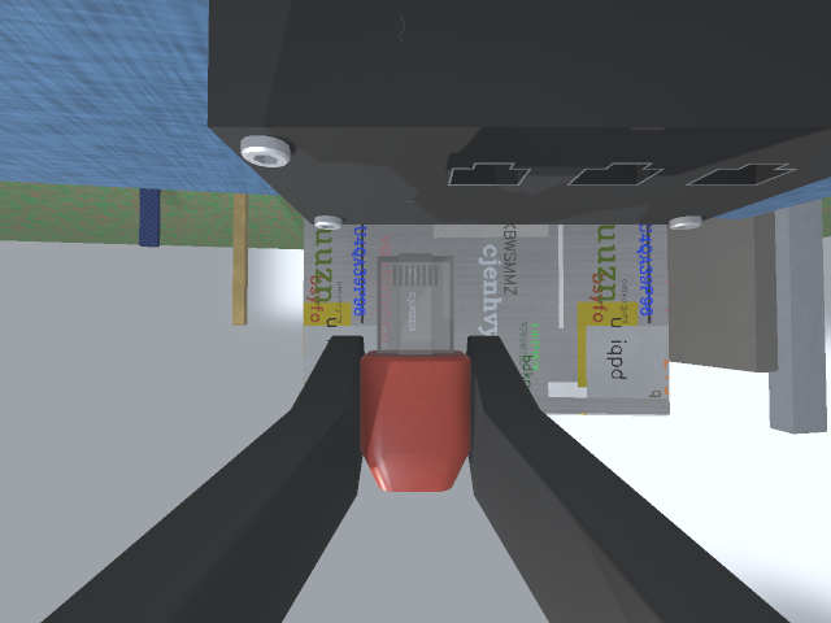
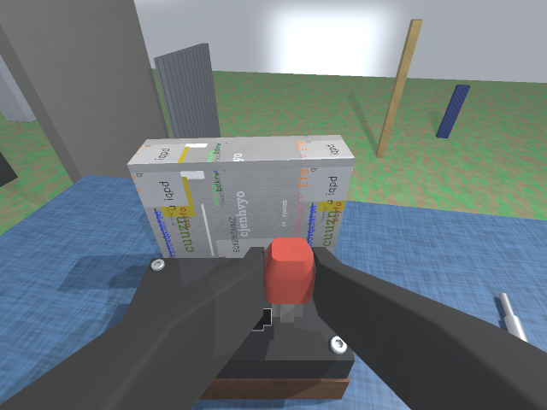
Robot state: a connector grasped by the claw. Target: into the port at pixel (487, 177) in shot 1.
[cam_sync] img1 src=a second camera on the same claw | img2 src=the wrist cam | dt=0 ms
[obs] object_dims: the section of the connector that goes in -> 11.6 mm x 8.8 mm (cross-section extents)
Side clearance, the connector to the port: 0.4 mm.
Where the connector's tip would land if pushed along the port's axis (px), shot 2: (285, 328)
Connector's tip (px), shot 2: (286, 309)
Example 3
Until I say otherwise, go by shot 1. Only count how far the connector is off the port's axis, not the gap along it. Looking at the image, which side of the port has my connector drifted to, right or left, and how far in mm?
Left, 12 mm
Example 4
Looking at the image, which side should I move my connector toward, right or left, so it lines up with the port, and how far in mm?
Right, 12 mm
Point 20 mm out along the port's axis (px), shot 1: (487, 292)
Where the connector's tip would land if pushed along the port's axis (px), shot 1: (415, 165)
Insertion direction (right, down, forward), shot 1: [0.00, -1.00, 0.02]
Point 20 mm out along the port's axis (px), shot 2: (255, 290)
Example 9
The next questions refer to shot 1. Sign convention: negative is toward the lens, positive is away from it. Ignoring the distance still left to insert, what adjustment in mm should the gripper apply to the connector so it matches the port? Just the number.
6
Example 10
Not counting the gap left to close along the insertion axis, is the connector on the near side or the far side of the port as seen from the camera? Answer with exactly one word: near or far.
near
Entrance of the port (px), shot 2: (257, 316)
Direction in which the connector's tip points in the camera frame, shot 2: [0.00, 0.79, 0.61]
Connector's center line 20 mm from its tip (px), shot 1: (415, 384)
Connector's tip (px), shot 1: (415, 259)
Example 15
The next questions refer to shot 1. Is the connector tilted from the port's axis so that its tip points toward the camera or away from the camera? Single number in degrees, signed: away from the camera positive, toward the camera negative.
0
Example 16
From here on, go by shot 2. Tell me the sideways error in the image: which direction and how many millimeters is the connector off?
Right, 12 mm
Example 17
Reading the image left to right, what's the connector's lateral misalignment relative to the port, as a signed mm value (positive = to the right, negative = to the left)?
+12 mm
